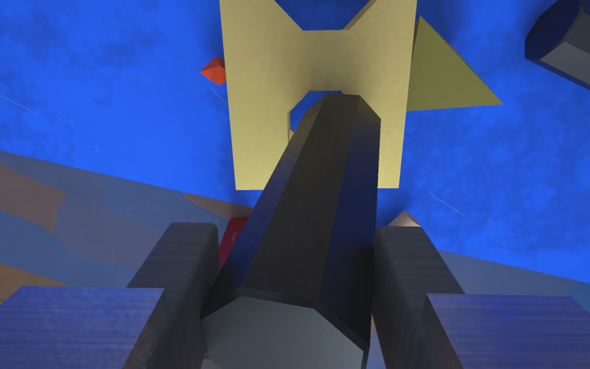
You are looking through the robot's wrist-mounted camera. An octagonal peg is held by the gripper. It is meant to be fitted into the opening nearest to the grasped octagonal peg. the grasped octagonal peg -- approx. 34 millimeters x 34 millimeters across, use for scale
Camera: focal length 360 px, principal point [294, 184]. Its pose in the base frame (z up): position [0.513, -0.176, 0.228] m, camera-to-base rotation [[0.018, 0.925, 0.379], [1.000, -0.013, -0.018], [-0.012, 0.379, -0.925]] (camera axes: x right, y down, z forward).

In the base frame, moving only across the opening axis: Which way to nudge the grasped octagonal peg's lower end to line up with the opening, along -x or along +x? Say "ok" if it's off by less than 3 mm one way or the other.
ok
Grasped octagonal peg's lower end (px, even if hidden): [341, 129]
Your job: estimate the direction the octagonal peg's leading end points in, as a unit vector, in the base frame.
[-0.17, 0.21, -0.96]
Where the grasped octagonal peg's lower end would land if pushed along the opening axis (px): [338, 124]
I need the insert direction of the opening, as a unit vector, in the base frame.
[0.00, 0.00, -1.00]
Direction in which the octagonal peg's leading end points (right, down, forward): [0.21, -0.53, 0.82]
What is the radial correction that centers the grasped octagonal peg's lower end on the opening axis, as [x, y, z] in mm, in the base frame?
[1.8, -6.7, 0.0]
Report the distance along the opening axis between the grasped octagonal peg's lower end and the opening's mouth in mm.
Hard to tell when looking along the axis: probably 8 to 27 mm. A side view would help.
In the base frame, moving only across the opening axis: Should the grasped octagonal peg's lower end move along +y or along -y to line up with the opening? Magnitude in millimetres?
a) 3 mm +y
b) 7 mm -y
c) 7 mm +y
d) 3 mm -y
b
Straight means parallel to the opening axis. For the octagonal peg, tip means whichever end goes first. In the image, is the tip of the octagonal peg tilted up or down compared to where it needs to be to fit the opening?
up
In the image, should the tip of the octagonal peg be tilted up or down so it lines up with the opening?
down
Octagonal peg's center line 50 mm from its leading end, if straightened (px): [357, 166]
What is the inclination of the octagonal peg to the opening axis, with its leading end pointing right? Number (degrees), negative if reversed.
12
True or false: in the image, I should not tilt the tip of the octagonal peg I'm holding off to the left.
False
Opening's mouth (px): [324, 127]
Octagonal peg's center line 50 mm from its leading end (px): [325, 188]
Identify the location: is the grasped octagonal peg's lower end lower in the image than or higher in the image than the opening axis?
Higher
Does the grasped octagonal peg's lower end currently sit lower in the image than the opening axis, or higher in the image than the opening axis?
Higher
